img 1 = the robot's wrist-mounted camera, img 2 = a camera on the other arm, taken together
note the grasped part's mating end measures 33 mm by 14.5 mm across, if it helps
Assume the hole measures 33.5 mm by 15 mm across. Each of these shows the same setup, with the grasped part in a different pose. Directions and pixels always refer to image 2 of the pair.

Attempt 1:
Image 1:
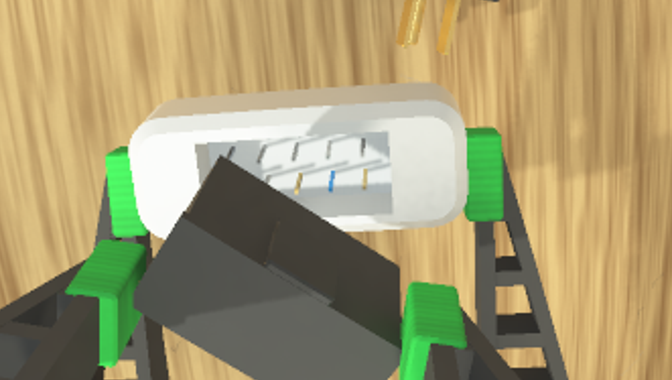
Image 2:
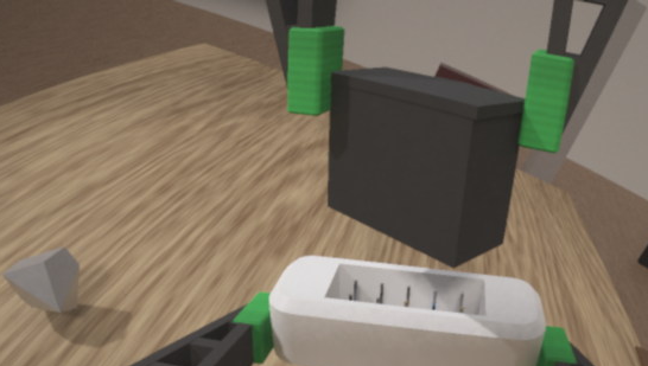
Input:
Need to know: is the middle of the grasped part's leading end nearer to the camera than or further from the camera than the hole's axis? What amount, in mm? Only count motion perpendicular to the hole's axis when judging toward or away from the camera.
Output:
Nearer, 5 mm

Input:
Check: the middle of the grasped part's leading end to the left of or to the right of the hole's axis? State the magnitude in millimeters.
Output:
0 mm

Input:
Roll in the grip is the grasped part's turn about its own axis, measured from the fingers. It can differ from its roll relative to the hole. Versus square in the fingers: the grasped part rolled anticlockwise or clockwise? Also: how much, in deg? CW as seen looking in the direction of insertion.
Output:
Clockwise, 26°
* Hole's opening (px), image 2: (408, 288)

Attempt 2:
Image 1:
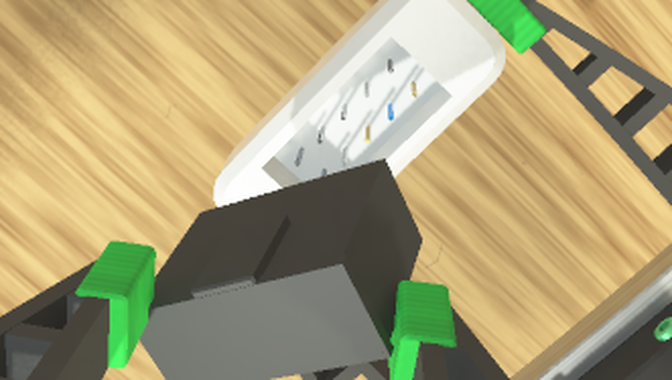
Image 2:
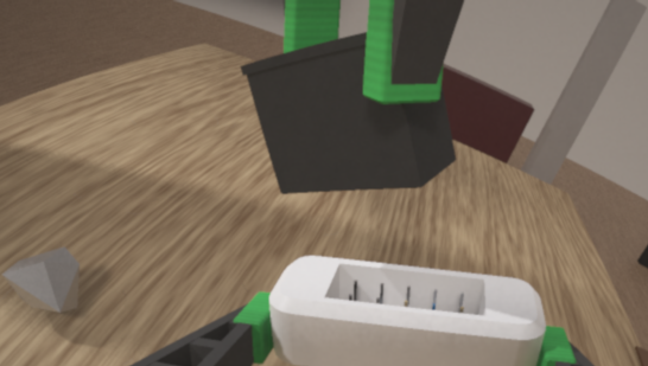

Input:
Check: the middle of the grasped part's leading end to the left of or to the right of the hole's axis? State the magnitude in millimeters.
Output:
Left, 10 mm

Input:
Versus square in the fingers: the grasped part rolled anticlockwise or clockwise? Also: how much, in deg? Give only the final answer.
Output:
Anticlockwise, 32°
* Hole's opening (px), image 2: (408, 288)

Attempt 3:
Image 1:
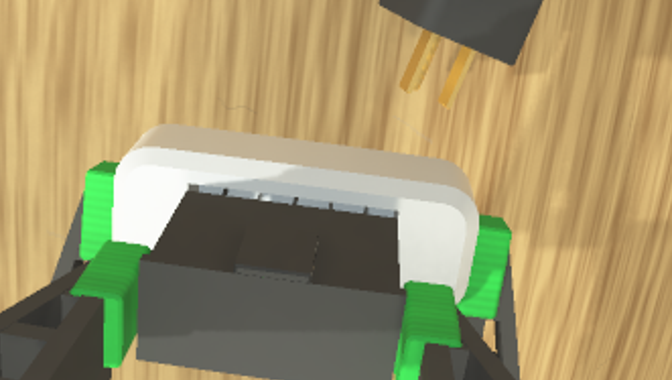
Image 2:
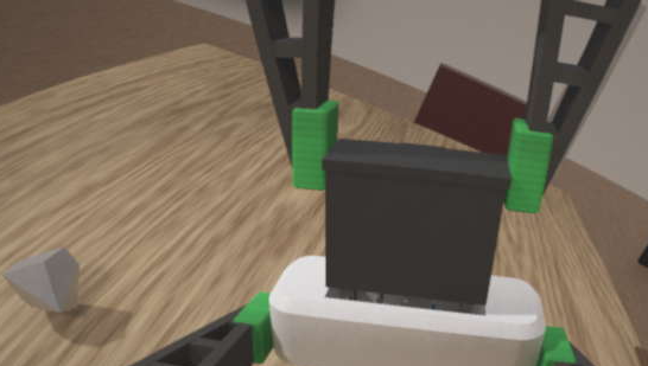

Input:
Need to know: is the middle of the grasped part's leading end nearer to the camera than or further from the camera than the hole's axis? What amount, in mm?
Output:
0 mm

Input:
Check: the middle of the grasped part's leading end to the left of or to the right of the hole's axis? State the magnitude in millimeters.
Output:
0 mm

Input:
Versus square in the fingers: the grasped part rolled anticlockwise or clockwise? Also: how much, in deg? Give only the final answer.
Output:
0°
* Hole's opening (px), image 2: (408, 288)
